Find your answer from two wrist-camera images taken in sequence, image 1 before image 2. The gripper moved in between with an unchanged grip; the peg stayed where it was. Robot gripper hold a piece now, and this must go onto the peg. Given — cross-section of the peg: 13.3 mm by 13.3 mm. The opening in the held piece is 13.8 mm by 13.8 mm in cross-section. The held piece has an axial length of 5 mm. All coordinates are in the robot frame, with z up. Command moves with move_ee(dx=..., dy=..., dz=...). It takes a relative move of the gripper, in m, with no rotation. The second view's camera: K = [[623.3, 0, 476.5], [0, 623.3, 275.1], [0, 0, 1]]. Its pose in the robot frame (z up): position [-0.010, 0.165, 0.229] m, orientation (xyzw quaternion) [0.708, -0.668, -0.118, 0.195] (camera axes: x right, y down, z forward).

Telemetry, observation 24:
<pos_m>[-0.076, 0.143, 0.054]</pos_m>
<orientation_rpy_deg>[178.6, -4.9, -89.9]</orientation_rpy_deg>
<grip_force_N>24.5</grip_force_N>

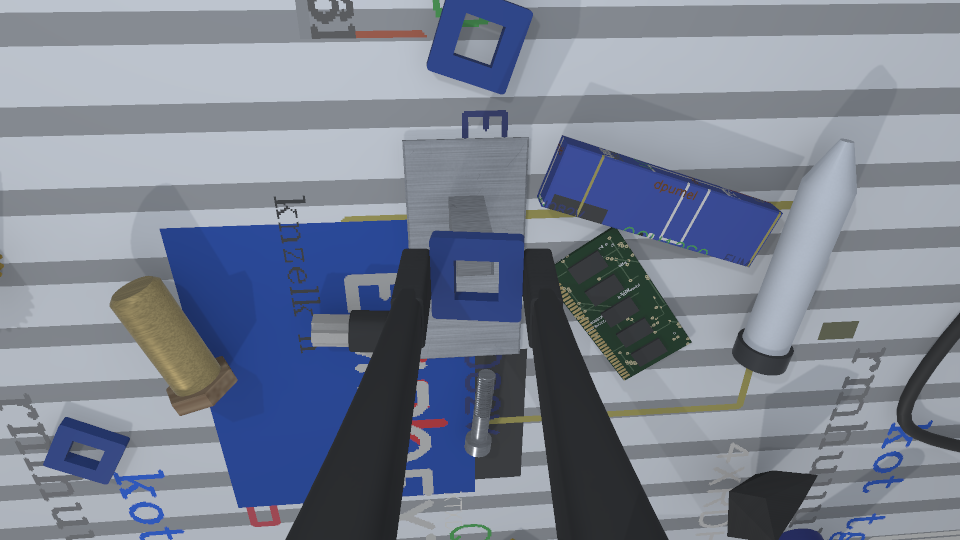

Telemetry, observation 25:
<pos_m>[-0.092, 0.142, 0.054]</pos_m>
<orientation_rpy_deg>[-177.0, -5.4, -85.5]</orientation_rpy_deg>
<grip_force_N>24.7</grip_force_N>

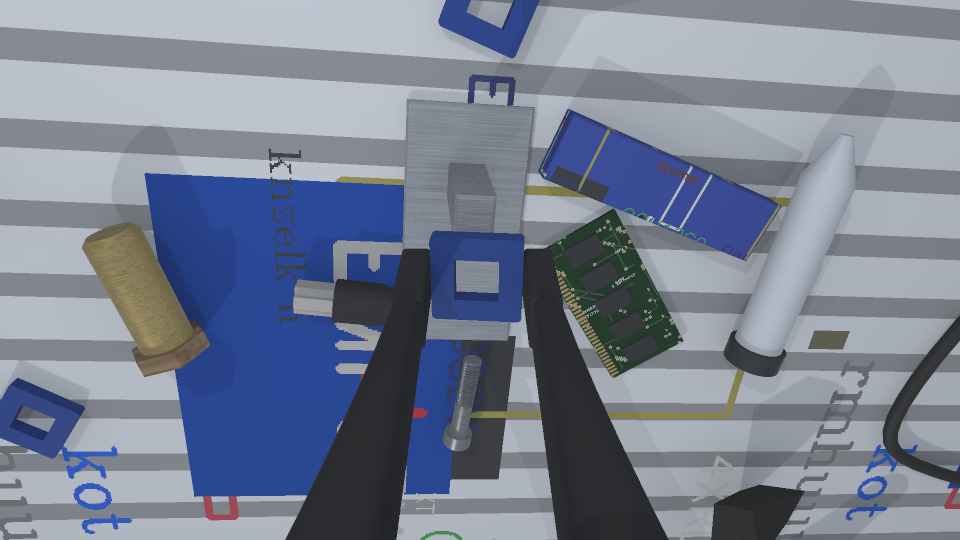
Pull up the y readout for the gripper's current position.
0.142
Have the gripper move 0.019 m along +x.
move_ee(dx=0.019, dy=0.000, dz=0.000)
